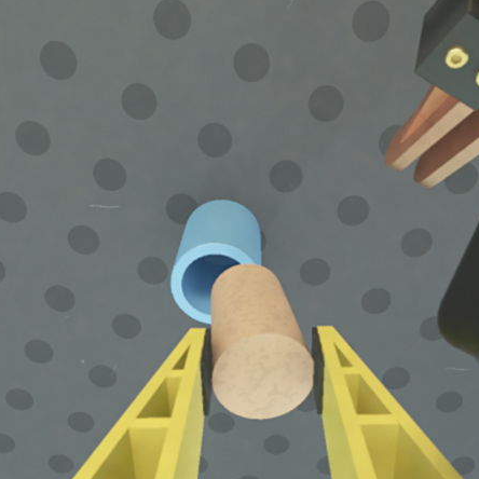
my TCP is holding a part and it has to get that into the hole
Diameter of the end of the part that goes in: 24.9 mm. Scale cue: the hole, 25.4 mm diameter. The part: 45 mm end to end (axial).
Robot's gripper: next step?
Swing the part's tail end 6 degrees left, pivoting on its tip. Move the part 10.7 mm left and 7.9 mm to the far side. Then push it straight in.
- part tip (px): (246, 296)
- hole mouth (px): (216, 285)
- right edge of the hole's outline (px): (250, 288)
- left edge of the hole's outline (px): (181, 283)
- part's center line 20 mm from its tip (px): (253, 327)
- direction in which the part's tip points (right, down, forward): [-0.11, -0.45, 0.89]
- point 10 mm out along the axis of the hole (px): (214, 298)
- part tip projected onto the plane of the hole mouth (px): (247, 268)
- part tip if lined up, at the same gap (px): (212, 314)
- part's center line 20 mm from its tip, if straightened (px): (245, 328)
